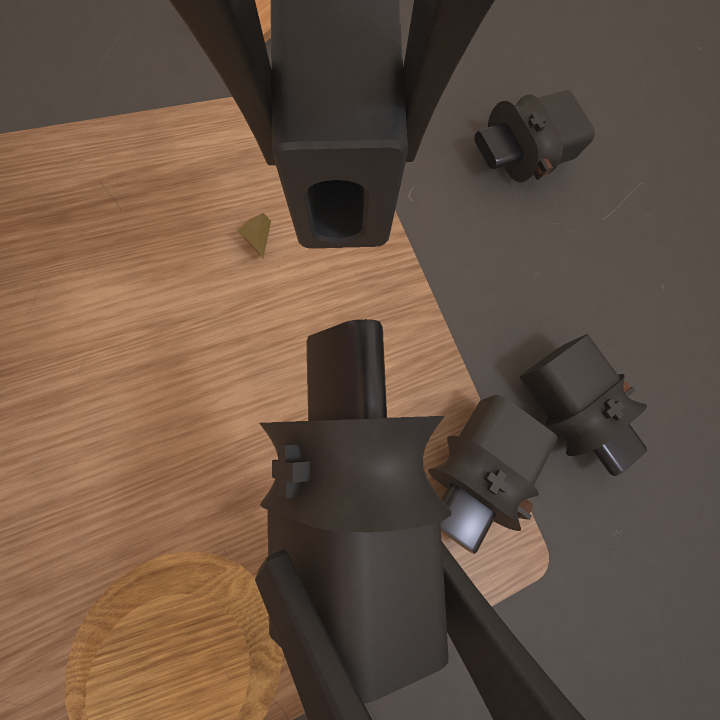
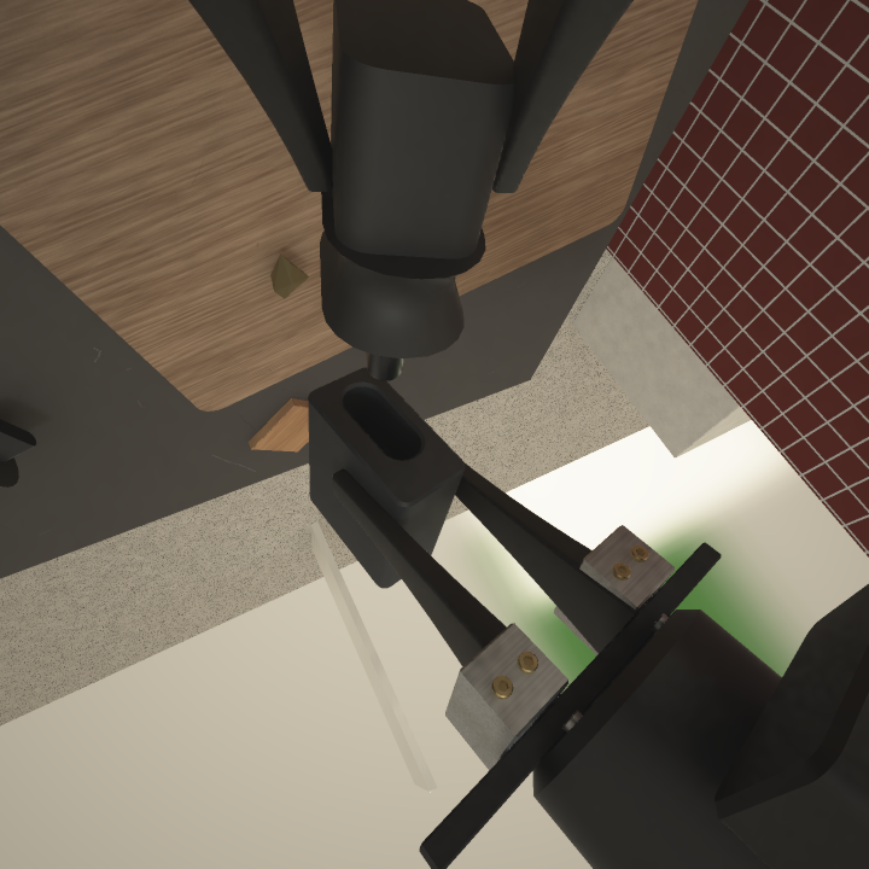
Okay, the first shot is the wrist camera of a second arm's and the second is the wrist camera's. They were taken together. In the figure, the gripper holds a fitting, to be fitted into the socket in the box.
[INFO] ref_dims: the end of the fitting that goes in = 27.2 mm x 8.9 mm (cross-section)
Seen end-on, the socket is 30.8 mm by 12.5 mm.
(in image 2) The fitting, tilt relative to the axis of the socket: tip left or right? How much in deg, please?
0°

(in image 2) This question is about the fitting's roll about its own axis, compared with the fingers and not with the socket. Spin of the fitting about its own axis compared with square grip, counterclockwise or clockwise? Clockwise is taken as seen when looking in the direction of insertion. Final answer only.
Counterclockwise

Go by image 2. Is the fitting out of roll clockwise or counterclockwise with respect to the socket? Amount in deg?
Clockwise, 32°

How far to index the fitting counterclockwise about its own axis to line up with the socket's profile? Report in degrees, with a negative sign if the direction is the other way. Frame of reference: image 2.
32
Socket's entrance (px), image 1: (337, 216)
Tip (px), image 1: (341, 330)
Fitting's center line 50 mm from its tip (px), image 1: (349, 547)
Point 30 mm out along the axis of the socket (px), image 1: (341, 339)
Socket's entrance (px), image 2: (381, 419)
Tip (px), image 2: (381, 344)
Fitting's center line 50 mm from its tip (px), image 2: (405, 153)
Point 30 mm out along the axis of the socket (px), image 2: (393, 346)
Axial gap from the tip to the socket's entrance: 26.9 mm
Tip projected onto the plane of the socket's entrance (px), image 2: (372, 409)
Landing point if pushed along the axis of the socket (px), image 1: (338, 224)
